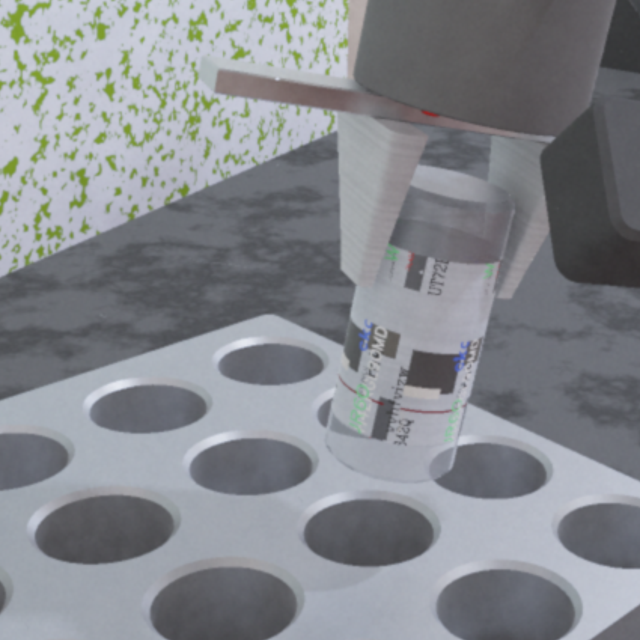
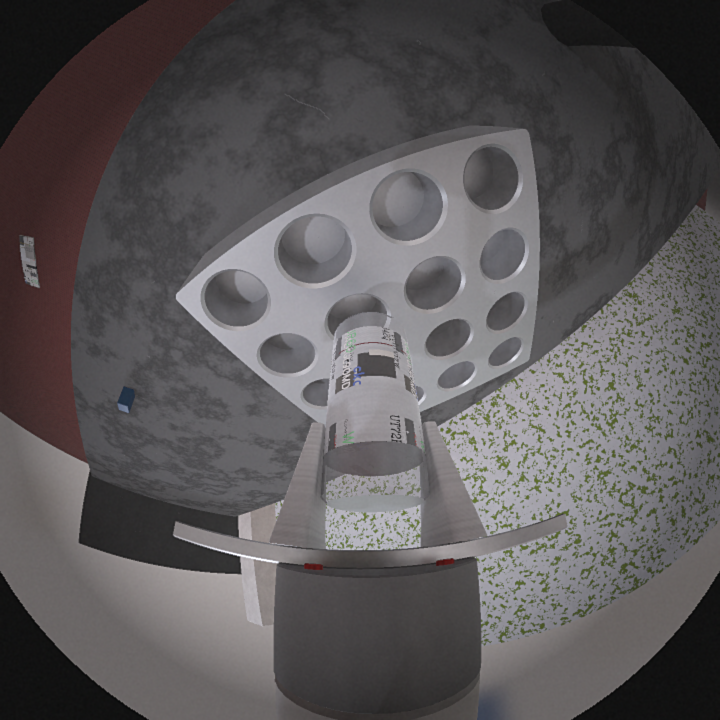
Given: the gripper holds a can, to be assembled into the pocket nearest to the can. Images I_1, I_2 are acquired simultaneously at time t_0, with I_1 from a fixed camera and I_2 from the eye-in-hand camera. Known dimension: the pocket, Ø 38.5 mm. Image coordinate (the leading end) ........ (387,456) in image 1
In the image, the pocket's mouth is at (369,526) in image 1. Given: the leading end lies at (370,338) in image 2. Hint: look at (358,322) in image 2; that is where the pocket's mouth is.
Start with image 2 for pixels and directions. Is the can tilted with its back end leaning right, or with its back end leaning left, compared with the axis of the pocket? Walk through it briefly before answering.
Leading end at (370,338)
50 mm back along its center line: (373,428)
If it were straight, that would be at (397,424)
The difference has a component of 24.0 px left
At about 2.62 px/mm, that's 24.0 / 2.62 = 9.2 mm
Its back end leans asin(9.2 / 50) = 11° that way, so its leading end points right
Answer: left

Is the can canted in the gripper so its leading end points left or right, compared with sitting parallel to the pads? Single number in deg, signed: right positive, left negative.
0

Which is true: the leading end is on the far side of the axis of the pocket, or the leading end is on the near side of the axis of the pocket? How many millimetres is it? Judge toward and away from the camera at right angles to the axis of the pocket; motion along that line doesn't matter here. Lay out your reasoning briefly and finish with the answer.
Image 2: leading end at (370,338), pocket at (358,322)
Image 1: leading end at (387,456), pocket at (369,526)
Let g be the gap along the axis, d the offset away from image 2's camera, and s the offset to the right in image 2
s ≈ 3.7 mm
In image 2 it looks 9.5 mm out along the axis: 0.64 g + 0.77 d - 0.01 s = 9.5
In image 1 it looks 19.5 mm out along the axis: 0.85 g + 0.44 d - 0.3 s = 19.5
Solving: g = 31.3 mm, d = -13.6 mm
Answer: 13.6 mm to the near side

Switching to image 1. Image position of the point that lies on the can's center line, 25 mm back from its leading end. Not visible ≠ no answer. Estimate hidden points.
(406,374)

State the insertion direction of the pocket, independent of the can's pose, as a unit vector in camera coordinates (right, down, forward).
[-0.08, 0.91, 0.40]

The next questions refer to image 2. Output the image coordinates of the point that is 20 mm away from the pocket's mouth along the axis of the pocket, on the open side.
(364,343)

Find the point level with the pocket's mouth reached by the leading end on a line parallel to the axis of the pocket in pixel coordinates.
(358,304)

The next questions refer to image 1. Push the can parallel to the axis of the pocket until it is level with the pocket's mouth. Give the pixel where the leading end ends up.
(384,550)

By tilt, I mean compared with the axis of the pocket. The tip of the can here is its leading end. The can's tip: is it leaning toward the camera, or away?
toward

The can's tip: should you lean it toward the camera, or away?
away

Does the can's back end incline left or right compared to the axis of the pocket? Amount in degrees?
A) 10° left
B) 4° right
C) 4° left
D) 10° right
D

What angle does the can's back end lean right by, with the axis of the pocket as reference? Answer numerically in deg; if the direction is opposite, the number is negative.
+10
